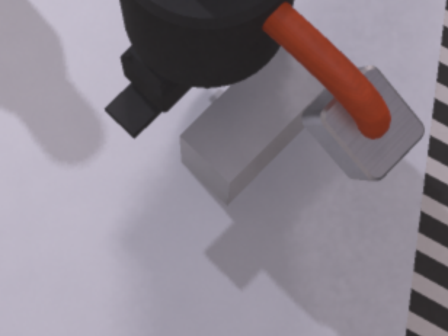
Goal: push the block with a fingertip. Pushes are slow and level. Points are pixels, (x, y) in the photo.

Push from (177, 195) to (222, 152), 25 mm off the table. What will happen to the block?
It slides along with almost no turn.
